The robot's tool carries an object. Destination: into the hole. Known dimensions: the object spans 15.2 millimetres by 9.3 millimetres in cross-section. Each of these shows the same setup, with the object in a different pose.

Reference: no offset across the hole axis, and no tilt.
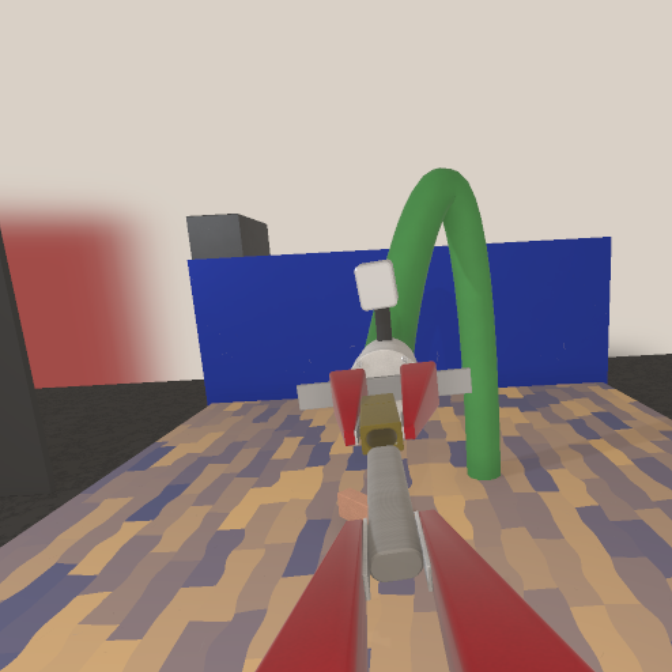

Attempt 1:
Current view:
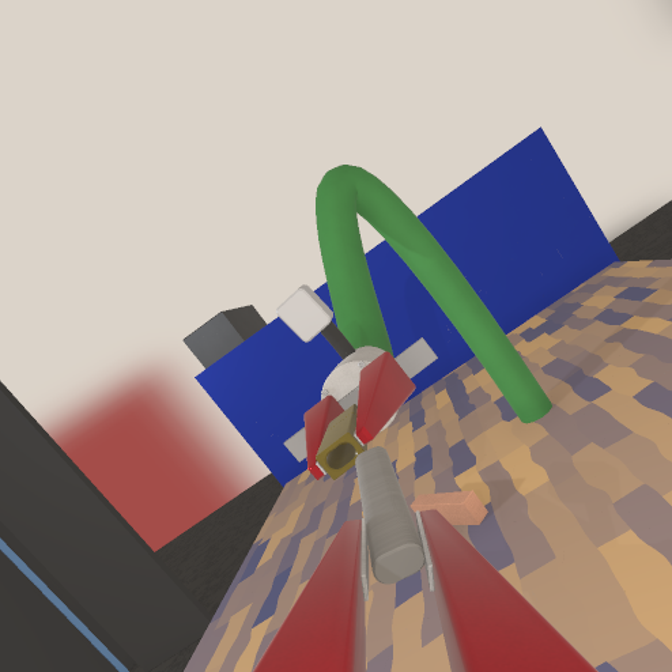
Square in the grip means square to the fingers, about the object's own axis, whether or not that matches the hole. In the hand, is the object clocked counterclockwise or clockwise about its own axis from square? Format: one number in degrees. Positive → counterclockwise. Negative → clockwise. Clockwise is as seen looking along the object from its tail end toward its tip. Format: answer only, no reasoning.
16
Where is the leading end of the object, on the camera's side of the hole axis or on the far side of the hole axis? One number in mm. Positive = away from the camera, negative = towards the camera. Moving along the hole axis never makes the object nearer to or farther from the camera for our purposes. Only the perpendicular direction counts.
-7.0
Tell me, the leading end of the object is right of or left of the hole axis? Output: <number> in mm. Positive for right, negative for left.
14.2
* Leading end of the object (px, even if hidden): x=371, y=458

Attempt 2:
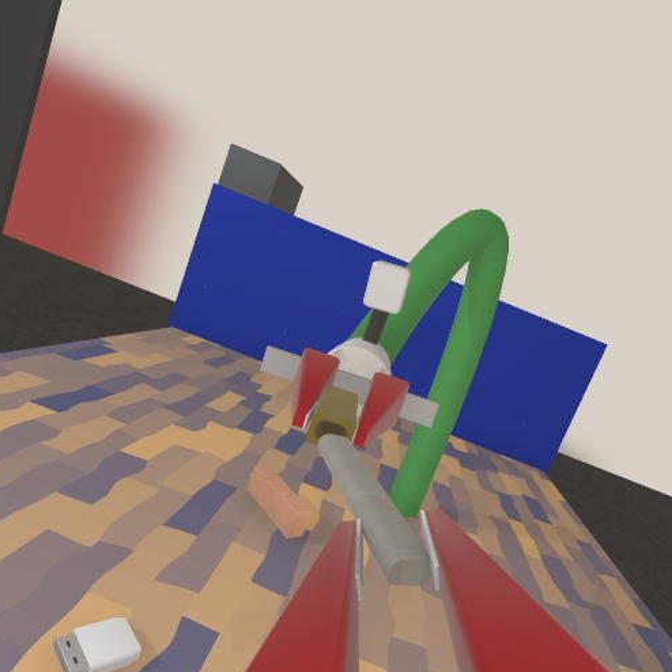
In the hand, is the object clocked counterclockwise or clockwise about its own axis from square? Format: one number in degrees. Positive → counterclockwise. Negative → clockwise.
-27
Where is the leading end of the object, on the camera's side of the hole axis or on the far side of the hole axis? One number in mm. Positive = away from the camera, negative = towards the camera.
-1.0
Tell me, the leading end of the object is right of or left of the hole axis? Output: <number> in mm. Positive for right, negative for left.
2.5
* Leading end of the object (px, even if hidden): x=334, y=444

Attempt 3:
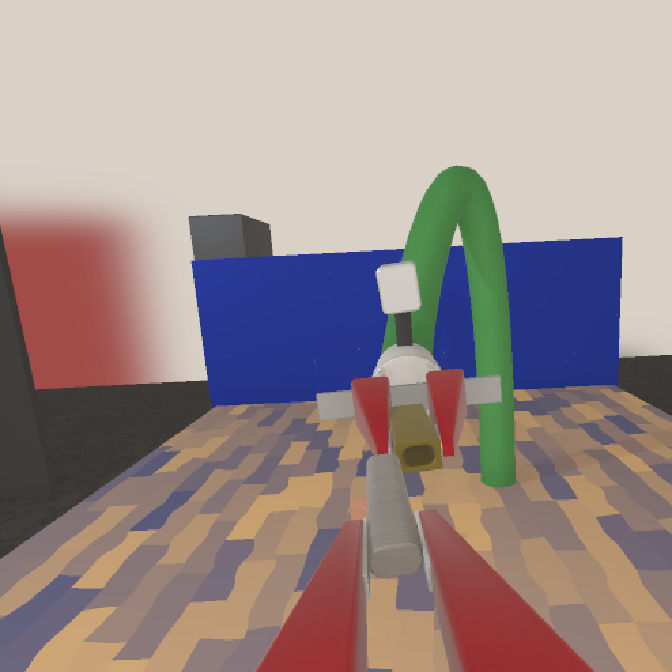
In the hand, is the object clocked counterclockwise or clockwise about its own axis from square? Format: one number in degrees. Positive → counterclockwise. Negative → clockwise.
0
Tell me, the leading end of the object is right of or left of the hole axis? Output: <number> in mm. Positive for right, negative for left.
-16.7
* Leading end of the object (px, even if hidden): x=383, y=463
